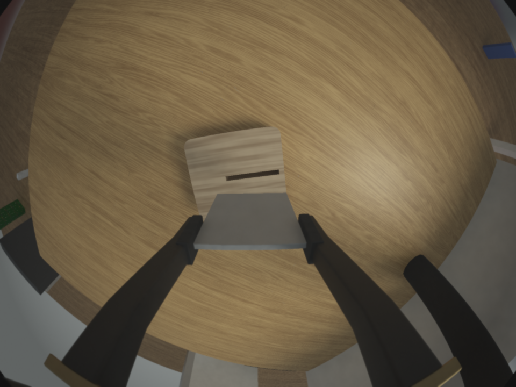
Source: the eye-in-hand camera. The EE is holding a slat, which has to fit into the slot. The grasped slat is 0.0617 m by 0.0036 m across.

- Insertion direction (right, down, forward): [-0.01, -0.35, 0.94]
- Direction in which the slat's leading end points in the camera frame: [-0.01, -0.36, 0.93]
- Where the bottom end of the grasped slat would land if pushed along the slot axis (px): [252, 177]

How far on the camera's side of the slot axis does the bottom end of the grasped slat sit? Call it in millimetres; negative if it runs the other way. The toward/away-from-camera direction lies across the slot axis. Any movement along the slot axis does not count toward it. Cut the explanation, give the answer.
-2.2
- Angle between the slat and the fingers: 1°

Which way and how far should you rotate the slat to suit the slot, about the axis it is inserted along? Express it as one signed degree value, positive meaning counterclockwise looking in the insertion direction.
+7°

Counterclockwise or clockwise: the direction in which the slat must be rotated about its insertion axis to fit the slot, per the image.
counterclockwise
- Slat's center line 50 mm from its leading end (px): [250, 222]

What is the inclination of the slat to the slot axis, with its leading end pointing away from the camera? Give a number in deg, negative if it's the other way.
-1

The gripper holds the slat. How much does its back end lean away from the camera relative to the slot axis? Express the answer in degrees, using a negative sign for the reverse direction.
1
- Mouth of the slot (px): [252, 175]
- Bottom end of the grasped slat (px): [251, 195]
